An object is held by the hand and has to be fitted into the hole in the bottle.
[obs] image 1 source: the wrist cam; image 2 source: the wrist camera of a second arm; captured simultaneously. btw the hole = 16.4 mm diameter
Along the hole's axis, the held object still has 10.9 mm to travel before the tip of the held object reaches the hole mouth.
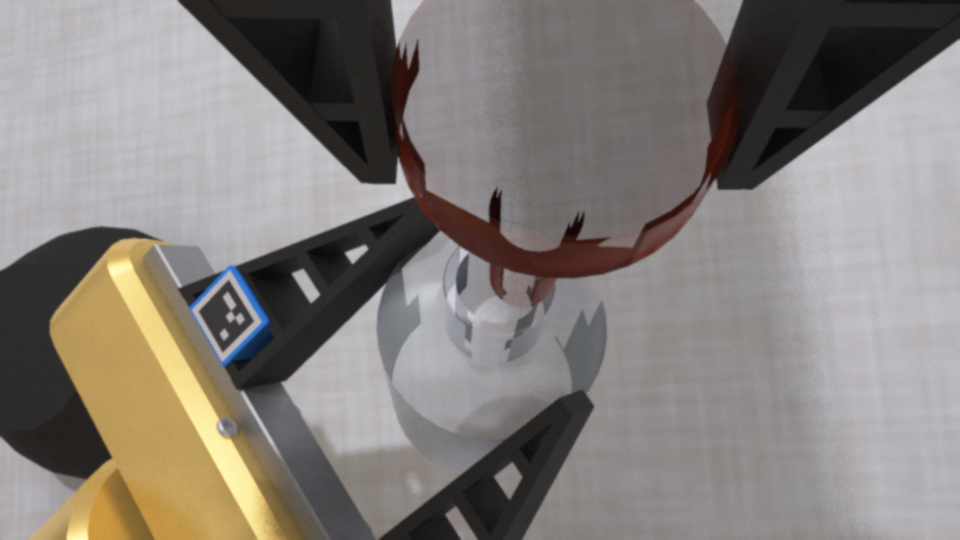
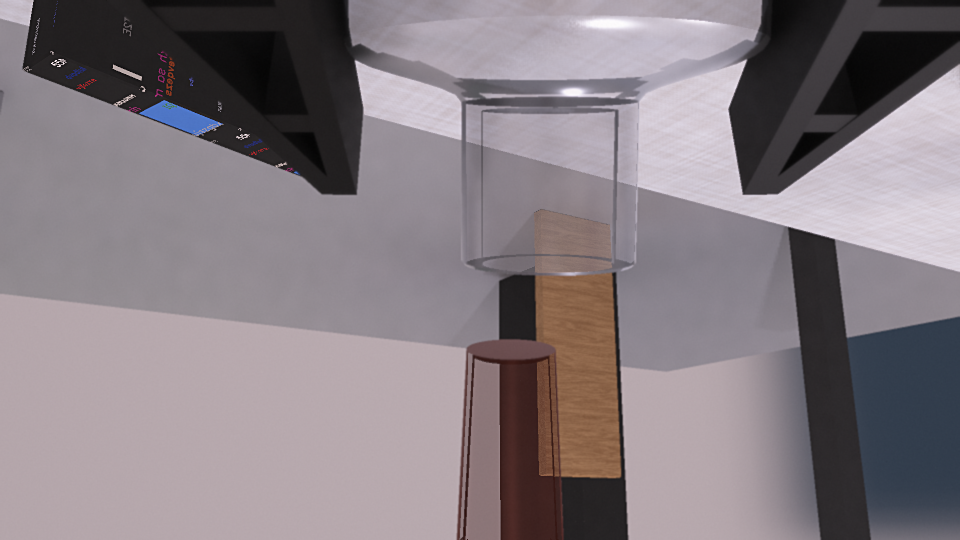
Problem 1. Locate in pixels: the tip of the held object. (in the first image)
(521, 276)
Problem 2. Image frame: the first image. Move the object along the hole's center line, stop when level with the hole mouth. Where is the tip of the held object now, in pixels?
(516, 297)
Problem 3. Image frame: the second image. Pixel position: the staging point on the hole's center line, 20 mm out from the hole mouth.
(546, 420)
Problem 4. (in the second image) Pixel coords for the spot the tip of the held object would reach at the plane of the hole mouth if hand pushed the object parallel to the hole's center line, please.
(511, 262)
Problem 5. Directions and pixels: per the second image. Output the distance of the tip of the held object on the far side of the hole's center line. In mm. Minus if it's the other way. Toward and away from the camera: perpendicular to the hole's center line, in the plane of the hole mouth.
1
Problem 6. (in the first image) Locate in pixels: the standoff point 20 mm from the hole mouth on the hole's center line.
(506, 239)
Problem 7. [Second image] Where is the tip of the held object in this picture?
(511, 349)
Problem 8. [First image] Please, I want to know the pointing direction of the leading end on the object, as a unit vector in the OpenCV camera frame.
[-0.04, 0.37, 0.93]
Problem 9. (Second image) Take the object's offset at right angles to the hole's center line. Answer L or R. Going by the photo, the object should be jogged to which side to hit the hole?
R
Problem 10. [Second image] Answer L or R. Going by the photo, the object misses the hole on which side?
L
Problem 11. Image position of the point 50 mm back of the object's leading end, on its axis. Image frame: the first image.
(555, 128)
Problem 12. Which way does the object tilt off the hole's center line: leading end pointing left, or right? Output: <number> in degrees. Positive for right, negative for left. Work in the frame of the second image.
0.0
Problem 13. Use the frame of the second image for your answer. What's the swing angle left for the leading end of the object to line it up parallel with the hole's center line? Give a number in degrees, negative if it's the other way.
0.0
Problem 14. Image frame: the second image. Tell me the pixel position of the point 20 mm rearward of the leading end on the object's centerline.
(510, 500)
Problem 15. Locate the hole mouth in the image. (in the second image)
(547, 263)
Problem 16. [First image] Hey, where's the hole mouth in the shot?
(499, 281)
